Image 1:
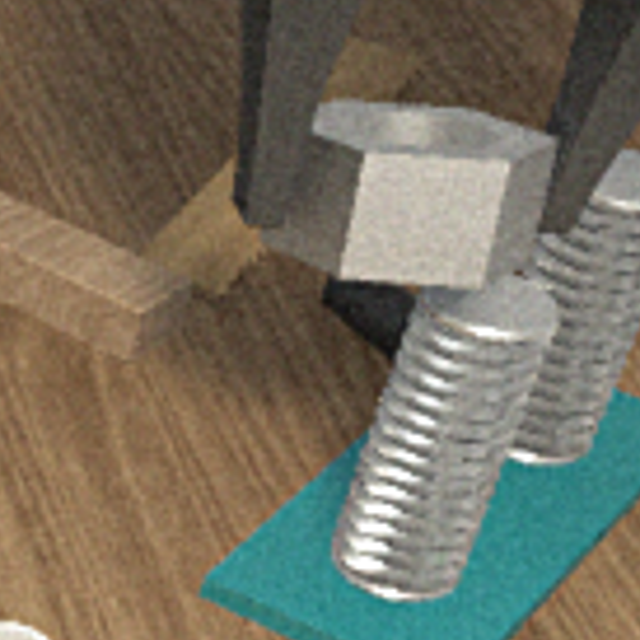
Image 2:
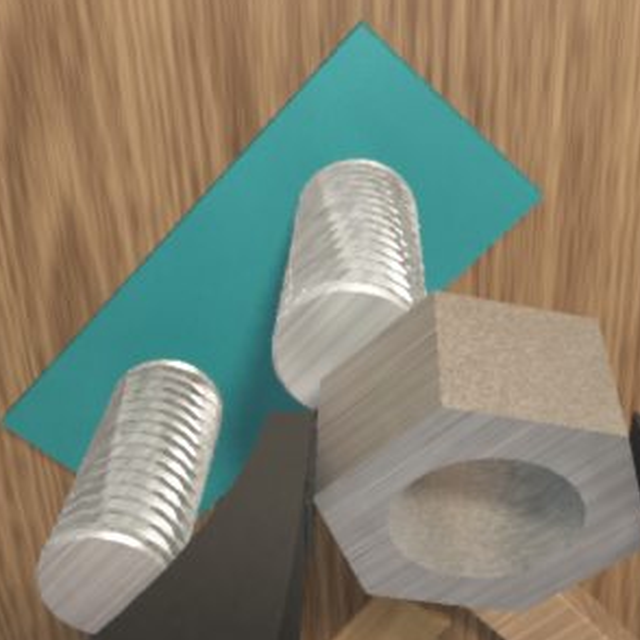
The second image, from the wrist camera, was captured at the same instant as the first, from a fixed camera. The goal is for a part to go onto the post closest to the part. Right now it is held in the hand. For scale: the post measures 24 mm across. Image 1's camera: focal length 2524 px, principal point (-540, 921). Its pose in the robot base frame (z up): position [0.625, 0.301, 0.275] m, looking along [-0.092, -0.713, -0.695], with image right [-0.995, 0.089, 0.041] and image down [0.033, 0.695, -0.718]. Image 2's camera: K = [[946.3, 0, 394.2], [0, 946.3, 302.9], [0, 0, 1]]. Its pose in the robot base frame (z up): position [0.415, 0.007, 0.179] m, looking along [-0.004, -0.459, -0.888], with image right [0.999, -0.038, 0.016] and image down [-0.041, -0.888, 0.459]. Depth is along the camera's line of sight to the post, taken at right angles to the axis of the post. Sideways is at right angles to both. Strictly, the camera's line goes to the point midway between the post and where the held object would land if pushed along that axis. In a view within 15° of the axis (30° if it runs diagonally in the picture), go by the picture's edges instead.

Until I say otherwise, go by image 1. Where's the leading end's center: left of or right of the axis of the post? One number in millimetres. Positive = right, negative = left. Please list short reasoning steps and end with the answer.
Leading end at (392, 253), post at (490, 298)
Gap along the axis ≈ 6.0 mm
Pushed straight on, it lands at (382, 284)
Its miss has a component of 107.4 px left
Scale that way ≈ 6.13 px/mm
Offset = 107.4 / 6.13 = 17.5 mm
Answer: -17.5
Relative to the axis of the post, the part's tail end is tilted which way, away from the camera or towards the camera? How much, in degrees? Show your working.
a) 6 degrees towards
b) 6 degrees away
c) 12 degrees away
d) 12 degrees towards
If it were straight, the part would be seen about 64° from end-on
It's seen about 76° from end-on
Its tail end leans 76 - 64 = 12° away from the camera, so its leading end points towards the camera
Answer: c
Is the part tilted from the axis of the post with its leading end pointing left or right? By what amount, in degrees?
Right, 6 degrees
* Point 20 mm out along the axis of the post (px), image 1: (530, 190)
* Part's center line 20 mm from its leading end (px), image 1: (419, 132)
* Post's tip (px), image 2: (350, 356)
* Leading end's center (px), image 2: (474, 403)
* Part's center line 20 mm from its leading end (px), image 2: (485, 519)
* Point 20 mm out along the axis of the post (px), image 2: (346, 437)
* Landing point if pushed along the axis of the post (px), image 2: (470, 380)
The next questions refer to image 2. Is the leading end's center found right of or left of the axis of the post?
Right
